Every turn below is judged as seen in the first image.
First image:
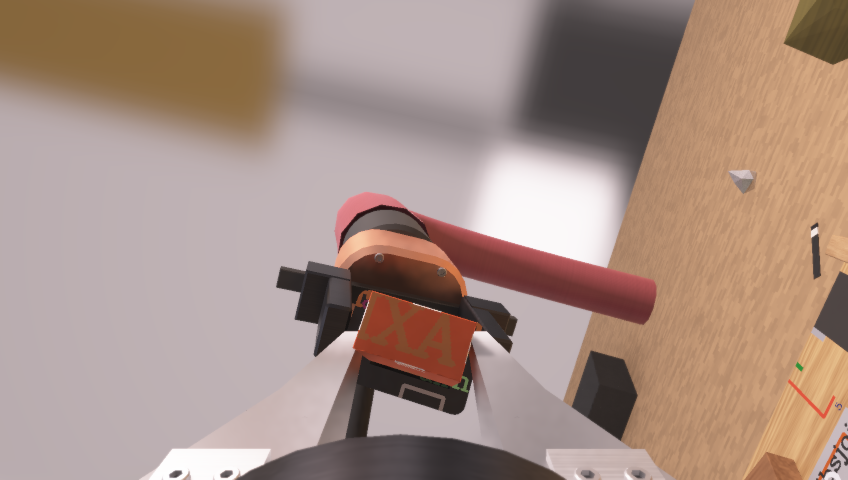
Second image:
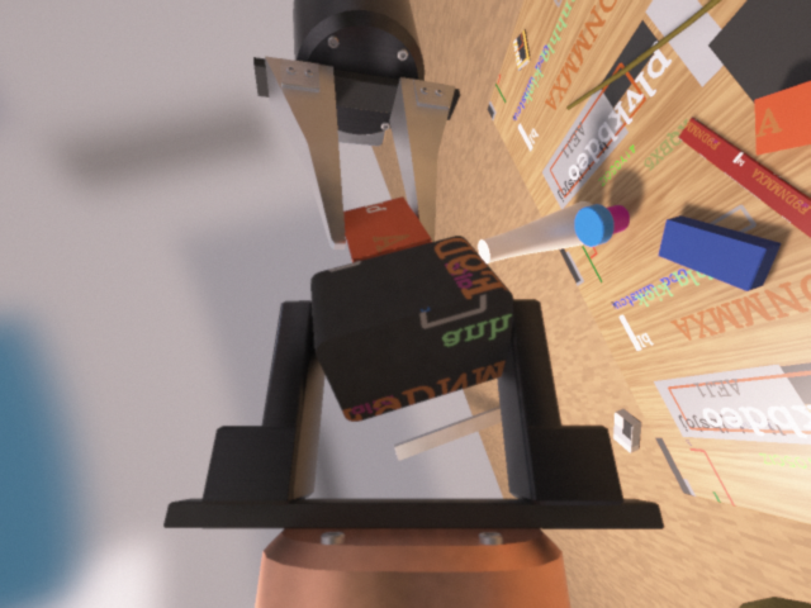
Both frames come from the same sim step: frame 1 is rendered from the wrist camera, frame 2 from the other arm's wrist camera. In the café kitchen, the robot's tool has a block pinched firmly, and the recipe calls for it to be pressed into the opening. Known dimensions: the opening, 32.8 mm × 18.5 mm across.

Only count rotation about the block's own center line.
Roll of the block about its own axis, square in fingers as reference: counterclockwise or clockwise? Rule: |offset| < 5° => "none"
Clockwise
